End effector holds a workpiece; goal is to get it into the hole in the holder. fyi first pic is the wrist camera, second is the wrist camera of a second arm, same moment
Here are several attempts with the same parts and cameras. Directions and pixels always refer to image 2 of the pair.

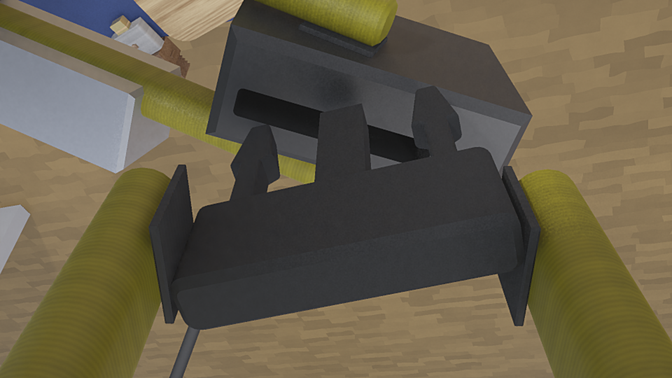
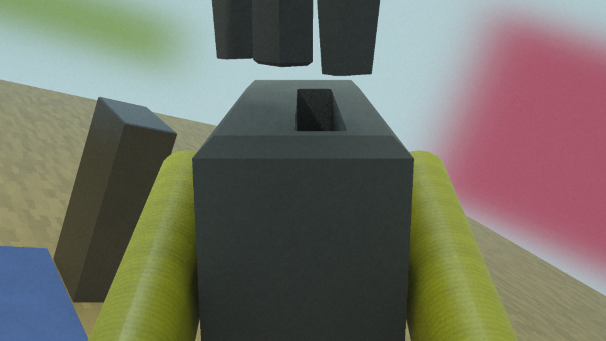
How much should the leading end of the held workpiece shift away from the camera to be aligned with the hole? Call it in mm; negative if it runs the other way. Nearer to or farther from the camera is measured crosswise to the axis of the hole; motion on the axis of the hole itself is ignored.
-0.5
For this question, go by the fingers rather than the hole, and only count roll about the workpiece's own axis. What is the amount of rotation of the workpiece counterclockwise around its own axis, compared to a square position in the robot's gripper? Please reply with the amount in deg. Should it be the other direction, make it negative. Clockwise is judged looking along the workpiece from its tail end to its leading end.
14
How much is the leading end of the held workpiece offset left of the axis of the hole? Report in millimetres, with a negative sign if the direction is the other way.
4.4
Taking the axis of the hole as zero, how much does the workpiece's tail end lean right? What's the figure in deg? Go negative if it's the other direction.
0
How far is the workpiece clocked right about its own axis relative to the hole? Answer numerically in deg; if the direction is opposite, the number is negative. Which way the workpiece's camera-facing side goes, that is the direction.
32
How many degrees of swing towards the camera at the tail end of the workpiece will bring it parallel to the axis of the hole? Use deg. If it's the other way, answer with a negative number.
0
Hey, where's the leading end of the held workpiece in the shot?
(282, 64)
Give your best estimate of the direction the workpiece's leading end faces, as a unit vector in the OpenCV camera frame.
[0.00, 0.97, 0.25]

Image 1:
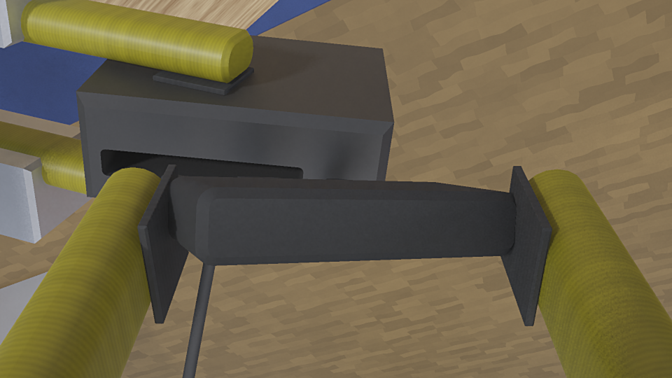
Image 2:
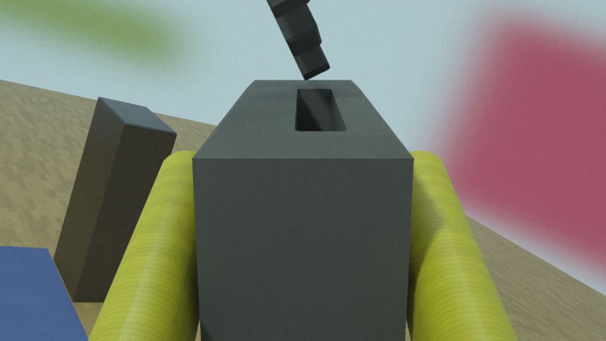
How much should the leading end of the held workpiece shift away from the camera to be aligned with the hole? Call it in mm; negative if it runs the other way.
-10.3
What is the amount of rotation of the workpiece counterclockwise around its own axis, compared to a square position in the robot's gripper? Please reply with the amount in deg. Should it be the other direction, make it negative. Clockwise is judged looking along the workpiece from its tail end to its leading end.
-3
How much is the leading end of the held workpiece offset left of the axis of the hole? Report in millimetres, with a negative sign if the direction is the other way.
1.5
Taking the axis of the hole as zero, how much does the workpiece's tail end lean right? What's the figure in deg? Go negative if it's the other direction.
-25
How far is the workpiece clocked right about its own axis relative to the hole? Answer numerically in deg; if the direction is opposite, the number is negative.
-3
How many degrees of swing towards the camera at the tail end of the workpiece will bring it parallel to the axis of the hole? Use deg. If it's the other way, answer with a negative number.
25
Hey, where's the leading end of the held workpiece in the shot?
(306, 43)
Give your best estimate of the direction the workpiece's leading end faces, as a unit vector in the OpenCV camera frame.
[0.42, 0.89, -0.17]

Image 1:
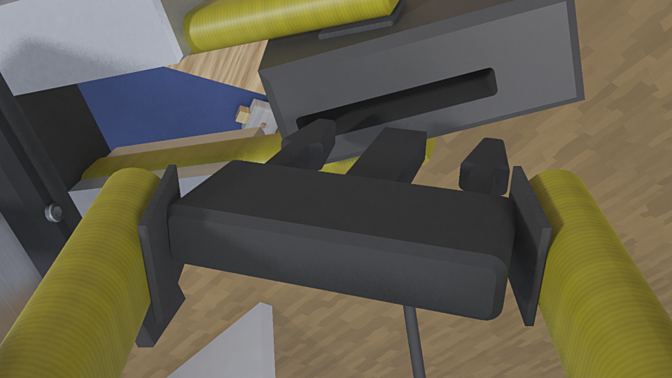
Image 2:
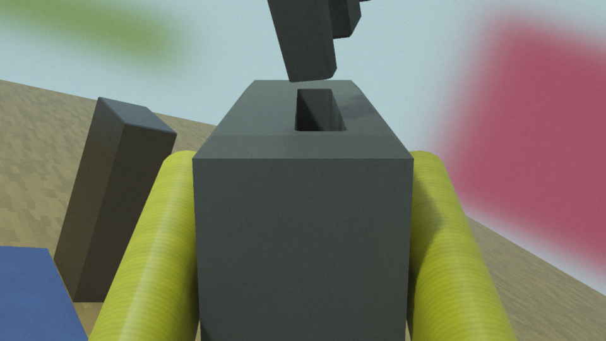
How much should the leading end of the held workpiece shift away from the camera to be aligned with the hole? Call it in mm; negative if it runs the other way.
-0.6
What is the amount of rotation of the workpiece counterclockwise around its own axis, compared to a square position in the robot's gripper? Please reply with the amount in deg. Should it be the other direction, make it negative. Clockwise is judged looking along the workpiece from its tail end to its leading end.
-1
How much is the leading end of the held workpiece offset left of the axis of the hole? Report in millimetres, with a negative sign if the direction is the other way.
-2.7
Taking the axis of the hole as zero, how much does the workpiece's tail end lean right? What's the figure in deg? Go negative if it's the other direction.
-10
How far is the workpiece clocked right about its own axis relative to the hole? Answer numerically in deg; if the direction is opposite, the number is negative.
-16
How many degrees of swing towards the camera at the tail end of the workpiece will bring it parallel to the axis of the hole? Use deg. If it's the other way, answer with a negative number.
-15
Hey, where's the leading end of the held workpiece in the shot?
(338, 30)
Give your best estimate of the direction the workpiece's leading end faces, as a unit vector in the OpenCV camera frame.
[0.19, 0.85, 0.49]

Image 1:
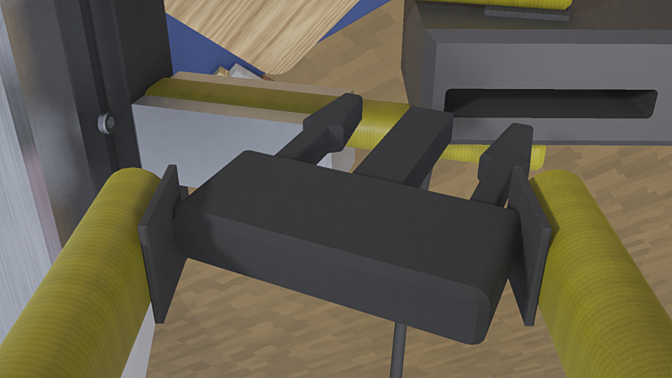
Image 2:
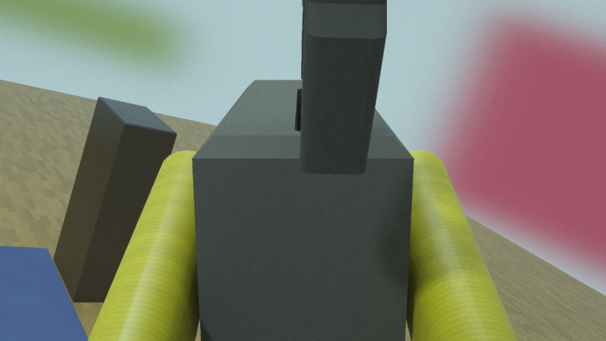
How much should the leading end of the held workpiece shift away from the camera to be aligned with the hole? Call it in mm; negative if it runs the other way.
20.3
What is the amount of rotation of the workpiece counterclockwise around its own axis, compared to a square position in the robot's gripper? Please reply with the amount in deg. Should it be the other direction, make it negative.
0
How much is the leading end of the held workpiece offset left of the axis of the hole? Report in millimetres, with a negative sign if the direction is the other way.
-1.0
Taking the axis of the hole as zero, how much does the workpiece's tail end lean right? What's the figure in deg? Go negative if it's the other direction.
3
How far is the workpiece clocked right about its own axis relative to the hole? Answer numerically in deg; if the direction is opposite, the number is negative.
0
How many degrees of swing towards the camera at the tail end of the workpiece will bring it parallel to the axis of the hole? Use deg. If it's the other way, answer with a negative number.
-24
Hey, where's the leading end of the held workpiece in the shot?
(326, 65)
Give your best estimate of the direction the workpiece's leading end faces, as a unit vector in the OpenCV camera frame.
[-0.03, 0.78, 0.63]
